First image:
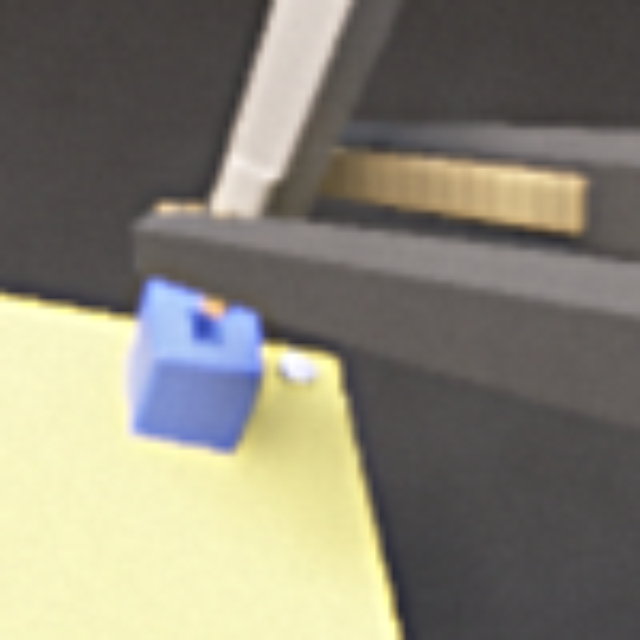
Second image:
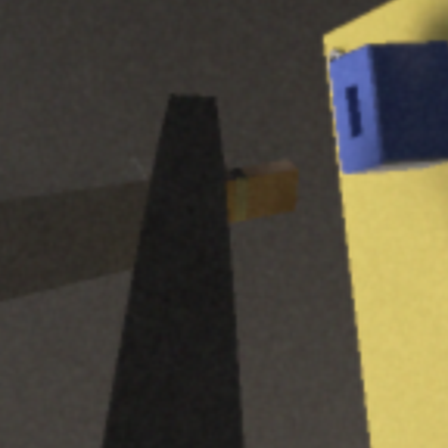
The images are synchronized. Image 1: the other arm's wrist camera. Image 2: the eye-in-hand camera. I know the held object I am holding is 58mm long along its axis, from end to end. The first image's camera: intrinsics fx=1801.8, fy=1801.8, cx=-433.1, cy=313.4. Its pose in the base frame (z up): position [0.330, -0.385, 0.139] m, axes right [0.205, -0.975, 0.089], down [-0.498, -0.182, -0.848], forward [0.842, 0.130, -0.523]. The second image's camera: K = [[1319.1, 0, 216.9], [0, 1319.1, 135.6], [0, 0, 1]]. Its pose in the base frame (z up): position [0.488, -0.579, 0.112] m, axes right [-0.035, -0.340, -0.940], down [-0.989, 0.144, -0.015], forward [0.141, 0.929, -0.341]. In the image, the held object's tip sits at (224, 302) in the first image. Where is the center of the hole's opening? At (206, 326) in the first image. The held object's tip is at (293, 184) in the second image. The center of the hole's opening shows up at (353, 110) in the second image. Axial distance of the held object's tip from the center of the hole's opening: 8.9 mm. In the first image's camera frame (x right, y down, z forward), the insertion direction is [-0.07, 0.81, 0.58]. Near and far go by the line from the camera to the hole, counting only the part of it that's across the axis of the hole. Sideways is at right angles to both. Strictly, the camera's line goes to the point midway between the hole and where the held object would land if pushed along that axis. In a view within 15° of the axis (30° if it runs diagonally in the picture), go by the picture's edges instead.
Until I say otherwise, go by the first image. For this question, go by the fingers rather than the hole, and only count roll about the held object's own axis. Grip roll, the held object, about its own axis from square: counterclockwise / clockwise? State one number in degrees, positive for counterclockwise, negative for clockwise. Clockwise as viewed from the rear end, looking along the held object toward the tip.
3
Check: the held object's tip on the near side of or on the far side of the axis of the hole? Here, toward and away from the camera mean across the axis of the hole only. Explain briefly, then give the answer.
The first image: tip at (224, 302), hole at (206, 326)
The second image: tip at (293, 184), hole at (353, 110)
Let g be the gap along the axis, d the offset away from the first image's camera, and s the offset to the right in the first image
s ≈ 0.9 mm
In the first image it looks 2.9 mm out along the axis: 0.85 g + 0.53 d = 2.9
In the second image it looks 8.8 mm across the axis (down is positive): -0.99 d + 0.11 s = 8.8
Solving: g = 8.9 mm, d = -8.8 mm
Final answer: near side
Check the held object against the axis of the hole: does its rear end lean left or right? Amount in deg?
right, 1°
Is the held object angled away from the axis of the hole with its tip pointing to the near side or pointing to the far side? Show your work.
If it were straight, the held object would be seen about 59° from end-on
It's seen about 54° from end-on
Its rear end leans 59 - 54 = 5° to the near side, so its tip points to the far side
Final answer: far side
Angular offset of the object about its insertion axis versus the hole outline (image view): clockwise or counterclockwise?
clockwise
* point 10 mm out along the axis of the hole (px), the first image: (232, 252)
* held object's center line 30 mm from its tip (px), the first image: (317, 61)
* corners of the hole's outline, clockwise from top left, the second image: (345, 87), (356, 83), (362, 134), (351, 138)
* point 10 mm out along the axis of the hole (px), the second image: (281, 115)
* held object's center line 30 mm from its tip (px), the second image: (61, 226)
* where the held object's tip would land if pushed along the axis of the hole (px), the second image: (357, 179)
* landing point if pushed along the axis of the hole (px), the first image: (200, 369)
